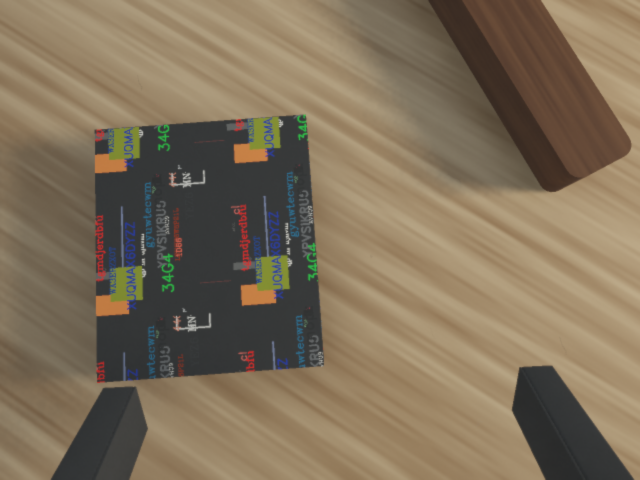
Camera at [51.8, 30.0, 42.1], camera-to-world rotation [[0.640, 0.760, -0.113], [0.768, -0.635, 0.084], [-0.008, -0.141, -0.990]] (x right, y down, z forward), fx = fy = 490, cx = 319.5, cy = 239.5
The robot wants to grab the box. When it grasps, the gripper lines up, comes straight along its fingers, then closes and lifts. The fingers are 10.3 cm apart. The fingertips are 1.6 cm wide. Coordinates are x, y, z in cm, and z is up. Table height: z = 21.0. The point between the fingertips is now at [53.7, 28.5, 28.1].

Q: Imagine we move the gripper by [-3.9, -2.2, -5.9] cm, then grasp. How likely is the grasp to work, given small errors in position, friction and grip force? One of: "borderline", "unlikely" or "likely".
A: likely

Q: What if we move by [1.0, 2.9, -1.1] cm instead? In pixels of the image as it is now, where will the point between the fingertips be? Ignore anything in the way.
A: [424, 355]
